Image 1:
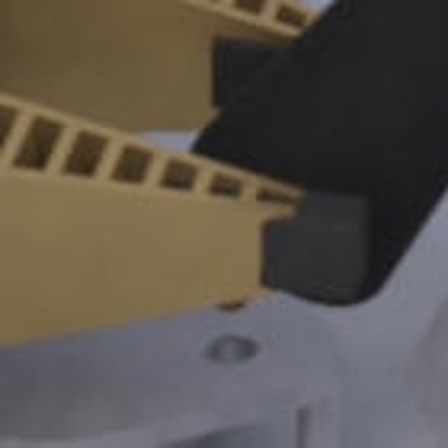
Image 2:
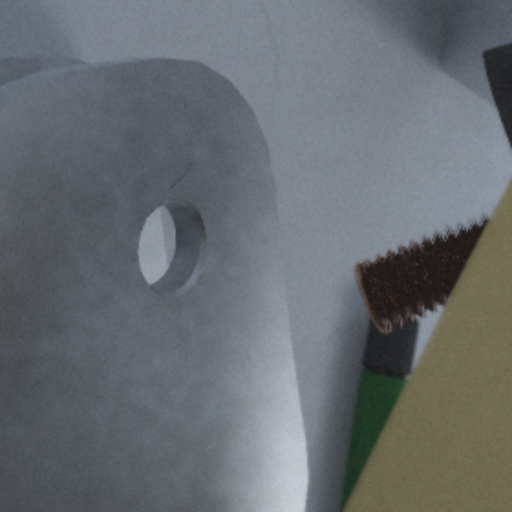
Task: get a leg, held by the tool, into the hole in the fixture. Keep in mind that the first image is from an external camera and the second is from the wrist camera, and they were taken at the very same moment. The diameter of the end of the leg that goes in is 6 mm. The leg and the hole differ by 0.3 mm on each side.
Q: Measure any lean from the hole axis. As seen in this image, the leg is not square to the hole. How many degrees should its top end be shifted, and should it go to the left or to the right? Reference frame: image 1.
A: 32 degrees, to the left

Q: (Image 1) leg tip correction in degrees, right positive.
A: 32

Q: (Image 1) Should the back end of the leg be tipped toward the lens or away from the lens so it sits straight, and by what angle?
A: Away from the lens, 19°

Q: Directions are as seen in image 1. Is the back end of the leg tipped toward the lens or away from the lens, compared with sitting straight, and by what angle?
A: Toward the lens, 19°

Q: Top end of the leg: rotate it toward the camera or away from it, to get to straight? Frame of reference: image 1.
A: Away

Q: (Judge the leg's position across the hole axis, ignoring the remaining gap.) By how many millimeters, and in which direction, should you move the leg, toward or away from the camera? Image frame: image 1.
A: 10 mm away from the camera

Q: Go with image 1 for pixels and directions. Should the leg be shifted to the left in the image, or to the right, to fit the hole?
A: It should be shifted to the right.

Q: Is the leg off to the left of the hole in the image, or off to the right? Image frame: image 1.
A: It's off to the left.
